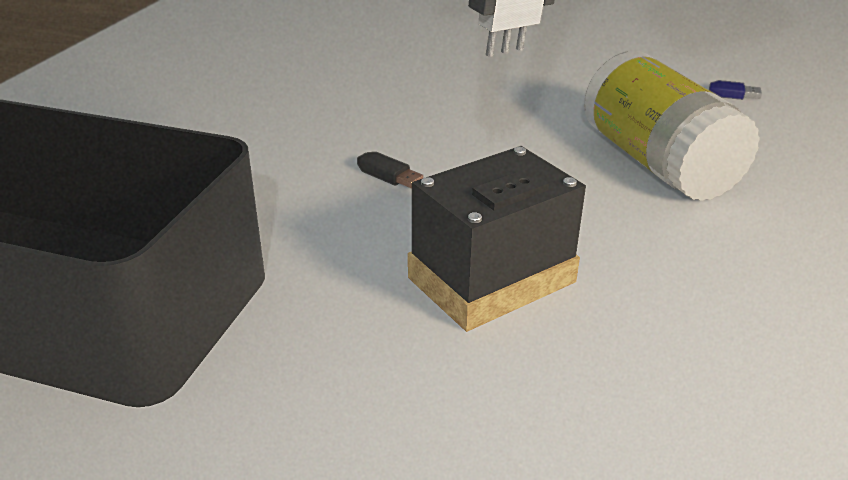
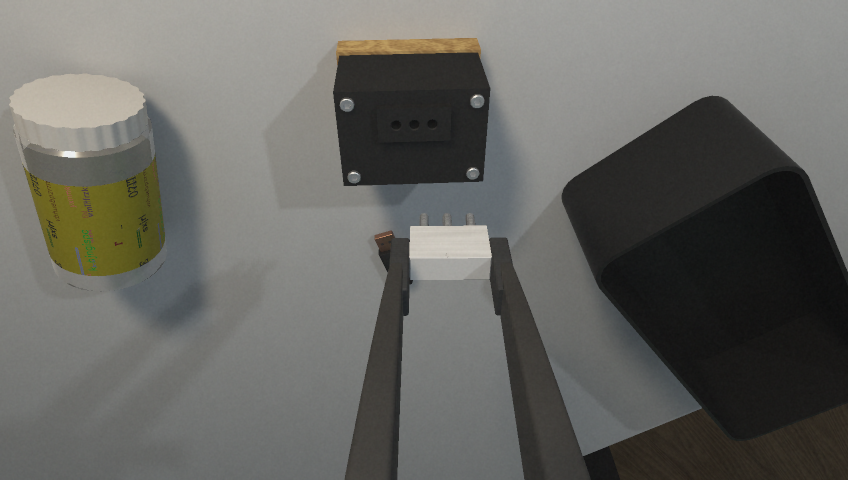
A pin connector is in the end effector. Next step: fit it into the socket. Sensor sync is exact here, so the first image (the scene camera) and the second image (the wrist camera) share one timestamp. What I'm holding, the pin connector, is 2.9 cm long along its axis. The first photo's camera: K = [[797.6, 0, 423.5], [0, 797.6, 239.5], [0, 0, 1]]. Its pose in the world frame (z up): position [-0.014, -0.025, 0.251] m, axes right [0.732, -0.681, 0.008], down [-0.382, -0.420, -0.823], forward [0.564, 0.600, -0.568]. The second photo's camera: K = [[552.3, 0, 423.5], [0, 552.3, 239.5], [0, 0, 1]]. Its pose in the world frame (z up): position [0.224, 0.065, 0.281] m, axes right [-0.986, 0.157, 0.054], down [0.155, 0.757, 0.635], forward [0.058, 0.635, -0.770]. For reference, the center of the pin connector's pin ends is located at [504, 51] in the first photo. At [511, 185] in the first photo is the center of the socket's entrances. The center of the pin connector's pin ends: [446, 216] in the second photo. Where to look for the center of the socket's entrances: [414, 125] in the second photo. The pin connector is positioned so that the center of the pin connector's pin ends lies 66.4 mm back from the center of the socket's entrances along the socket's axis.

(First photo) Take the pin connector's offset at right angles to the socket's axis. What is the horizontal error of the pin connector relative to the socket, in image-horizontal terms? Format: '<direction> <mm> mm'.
left 7 mm
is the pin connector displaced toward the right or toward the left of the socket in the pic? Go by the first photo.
toward the left
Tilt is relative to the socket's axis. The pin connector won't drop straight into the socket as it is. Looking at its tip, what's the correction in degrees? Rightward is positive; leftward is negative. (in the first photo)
+5°
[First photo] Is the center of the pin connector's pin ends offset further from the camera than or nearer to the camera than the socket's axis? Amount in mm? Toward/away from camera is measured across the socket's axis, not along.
5 mm nearer
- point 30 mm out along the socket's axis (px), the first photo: [515, 127]
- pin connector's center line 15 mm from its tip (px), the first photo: [510, 16]
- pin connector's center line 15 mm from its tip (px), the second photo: [448, 241]
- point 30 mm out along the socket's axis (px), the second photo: [417, 160]
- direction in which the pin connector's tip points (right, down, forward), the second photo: [0.00, -0.58, 0.81]
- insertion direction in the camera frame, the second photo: [-0.05, -0.64, 0.77]
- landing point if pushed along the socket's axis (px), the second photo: [433, 126]
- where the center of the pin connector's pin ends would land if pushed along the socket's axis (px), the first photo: [495, 190]
